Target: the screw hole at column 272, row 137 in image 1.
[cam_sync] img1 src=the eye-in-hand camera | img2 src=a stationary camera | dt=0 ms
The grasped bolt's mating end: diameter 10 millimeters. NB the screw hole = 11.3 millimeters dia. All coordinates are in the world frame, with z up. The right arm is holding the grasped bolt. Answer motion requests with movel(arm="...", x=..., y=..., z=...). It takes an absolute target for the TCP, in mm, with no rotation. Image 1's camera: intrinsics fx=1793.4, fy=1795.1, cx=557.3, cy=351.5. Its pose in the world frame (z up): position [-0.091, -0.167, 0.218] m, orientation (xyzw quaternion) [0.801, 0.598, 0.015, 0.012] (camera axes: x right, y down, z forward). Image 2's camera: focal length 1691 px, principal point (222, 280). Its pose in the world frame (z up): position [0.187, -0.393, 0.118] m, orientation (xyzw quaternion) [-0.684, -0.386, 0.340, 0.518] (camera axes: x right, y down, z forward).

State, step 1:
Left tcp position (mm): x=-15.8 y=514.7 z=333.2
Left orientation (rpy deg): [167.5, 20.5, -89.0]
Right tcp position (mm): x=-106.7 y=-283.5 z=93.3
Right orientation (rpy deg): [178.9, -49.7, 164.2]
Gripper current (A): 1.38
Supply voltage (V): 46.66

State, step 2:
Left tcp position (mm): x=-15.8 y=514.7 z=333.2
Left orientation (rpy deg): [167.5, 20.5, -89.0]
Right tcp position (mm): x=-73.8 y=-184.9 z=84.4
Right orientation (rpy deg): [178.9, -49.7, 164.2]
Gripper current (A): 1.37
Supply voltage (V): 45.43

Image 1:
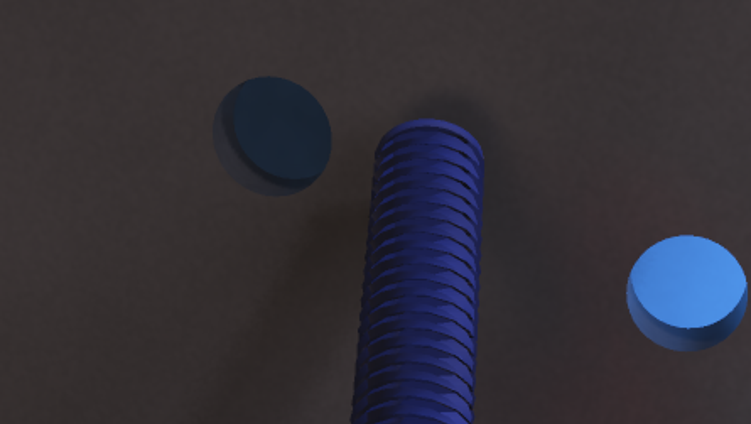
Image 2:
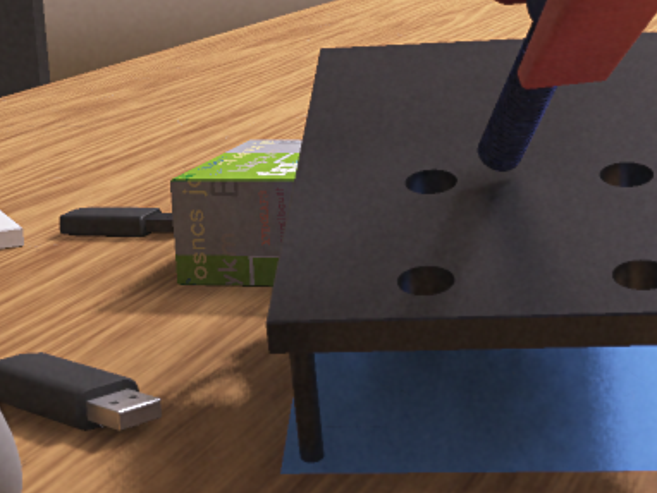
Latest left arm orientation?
[167.5, 20.5, -89.0]
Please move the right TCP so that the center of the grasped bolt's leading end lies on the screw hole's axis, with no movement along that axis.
movel(arm="right", x=-79.1, y=-199.3, z=83.0)
